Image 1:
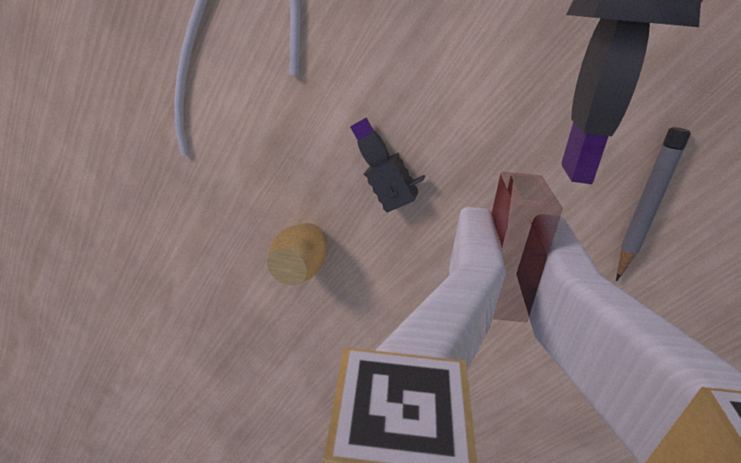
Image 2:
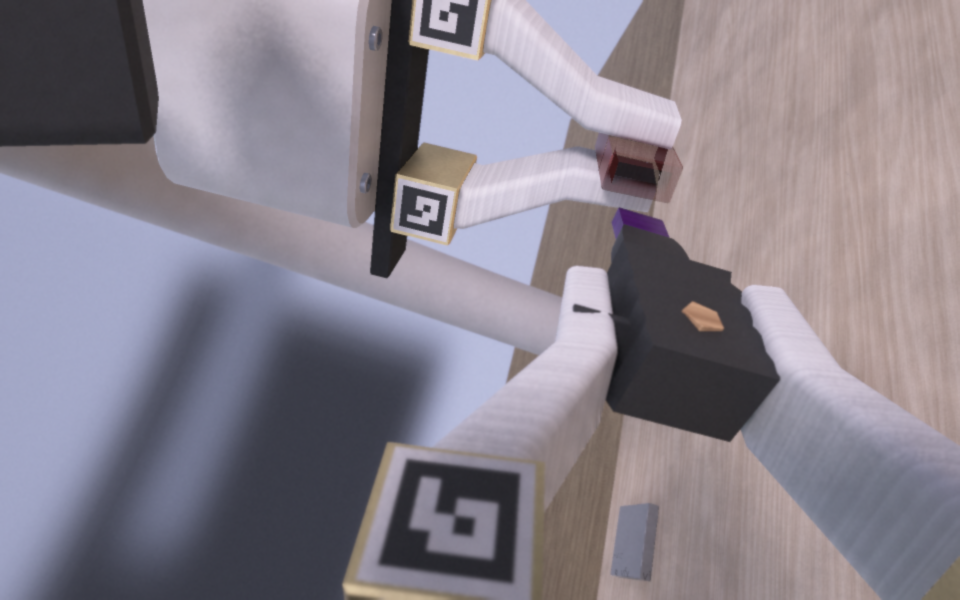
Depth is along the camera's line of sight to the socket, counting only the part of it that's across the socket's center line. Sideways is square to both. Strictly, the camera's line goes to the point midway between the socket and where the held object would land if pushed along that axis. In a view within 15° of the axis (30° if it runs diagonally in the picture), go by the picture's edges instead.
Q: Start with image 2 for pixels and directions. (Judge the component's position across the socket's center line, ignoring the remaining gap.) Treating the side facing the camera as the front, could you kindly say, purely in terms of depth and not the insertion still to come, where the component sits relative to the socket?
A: Behind it
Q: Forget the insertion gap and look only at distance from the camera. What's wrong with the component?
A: Too far from the camera.
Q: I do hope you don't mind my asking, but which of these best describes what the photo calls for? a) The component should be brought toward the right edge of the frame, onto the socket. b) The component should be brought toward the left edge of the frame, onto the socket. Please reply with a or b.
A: a
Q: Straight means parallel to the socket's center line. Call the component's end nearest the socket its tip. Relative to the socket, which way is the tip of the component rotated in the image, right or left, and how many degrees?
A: Left, 2 degrees
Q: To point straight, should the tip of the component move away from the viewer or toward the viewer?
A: away
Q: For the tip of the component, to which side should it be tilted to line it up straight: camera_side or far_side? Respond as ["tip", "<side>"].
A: ["tip", "far_side"]
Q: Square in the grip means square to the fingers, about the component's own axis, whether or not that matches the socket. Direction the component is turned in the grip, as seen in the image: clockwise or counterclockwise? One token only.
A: clockwise
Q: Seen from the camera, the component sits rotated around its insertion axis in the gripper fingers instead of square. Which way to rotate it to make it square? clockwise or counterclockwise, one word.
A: counterclockwise
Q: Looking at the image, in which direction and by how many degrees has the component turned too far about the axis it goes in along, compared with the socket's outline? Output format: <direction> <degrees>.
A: clockwise 6
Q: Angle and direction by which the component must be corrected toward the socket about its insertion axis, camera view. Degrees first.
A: 6° counterclockwise
